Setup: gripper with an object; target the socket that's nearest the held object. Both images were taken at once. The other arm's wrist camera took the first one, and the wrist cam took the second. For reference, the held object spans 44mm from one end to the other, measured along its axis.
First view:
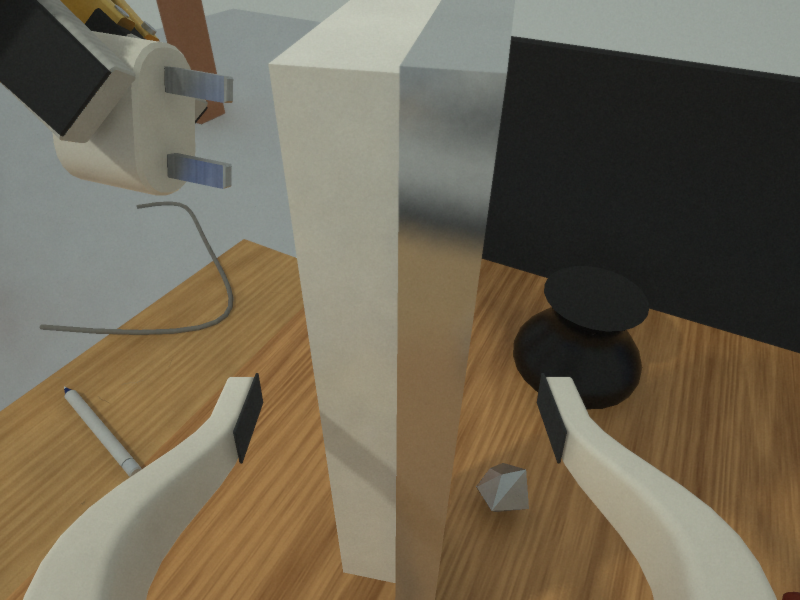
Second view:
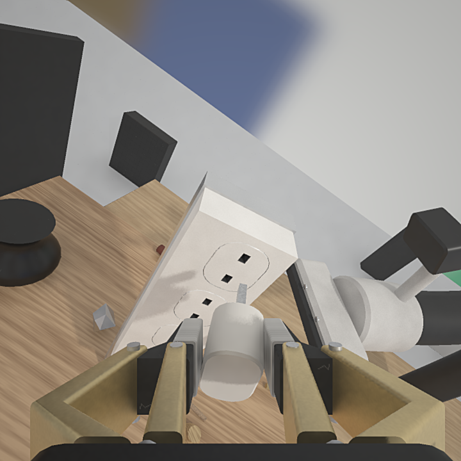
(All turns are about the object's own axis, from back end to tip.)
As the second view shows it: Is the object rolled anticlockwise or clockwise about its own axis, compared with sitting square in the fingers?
clockwise

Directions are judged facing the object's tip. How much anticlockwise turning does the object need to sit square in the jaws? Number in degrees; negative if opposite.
-11

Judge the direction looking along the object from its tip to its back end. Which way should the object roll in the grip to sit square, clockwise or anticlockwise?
clockwise
